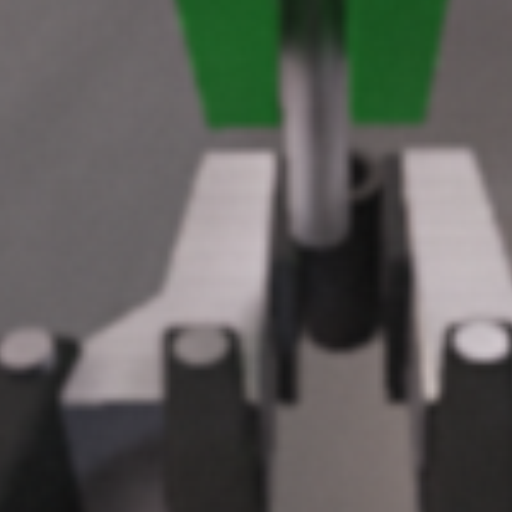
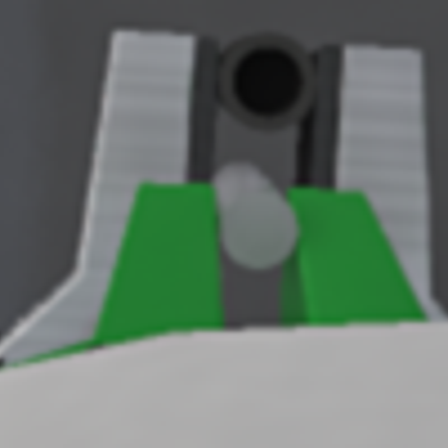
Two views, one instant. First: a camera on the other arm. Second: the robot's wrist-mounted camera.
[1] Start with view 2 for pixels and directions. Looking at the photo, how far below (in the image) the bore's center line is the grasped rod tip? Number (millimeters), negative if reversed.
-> 10.4

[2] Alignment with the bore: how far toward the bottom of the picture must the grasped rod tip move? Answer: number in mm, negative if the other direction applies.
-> -10.4
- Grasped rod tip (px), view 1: [319, 228]
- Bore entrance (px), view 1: [339, 172]
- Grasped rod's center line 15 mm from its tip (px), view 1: [316, 105]
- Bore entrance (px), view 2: [267, 81]
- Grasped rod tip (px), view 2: [239, 192]
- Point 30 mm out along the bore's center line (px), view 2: [290, 87]
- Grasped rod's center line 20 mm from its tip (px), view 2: [249, 212]
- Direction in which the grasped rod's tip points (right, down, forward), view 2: [-0.05, 0.03, 1.00]
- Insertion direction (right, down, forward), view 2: [-0.05, 0.03, 1.00]
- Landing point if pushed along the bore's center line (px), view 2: [239, 191]
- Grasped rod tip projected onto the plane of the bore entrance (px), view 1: [319, 238]

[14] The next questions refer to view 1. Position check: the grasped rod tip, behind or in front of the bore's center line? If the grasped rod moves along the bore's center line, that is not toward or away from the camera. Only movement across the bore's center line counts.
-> In front

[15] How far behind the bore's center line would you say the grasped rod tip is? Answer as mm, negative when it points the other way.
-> -10.6
